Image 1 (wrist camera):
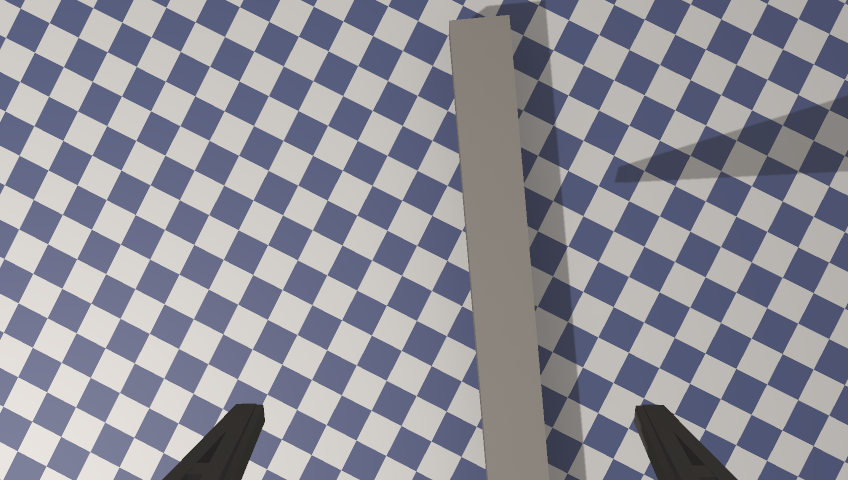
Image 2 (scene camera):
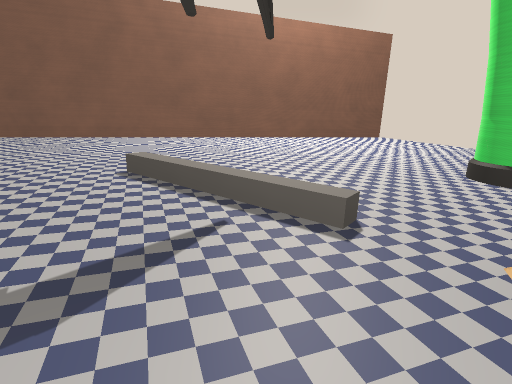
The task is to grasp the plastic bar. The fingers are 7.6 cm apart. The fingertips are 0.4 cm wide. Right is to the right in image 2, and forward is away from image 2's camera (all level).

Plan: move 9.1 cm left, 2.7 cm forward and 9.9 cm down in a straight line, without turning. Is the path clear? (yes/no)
yes
